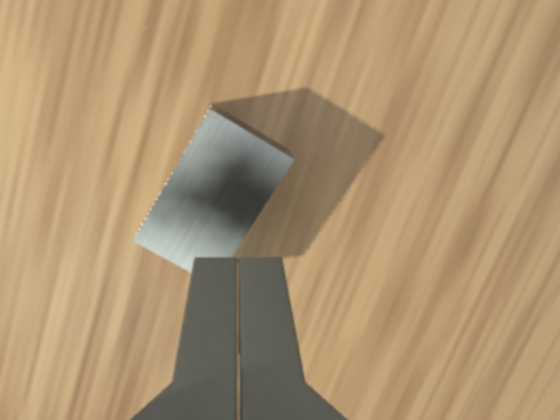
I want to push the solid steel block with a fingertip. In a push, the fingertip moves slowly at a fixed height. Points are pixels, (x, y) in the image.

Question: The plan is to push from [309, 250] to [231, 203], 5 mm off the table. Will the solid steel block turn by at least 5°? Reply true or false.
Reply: false

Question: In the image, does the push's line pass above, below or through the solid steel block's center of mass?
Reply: Through it

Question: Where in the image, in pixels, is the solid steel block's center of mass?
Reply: [213, 194]

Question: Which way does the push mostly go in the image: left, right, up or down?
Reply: left
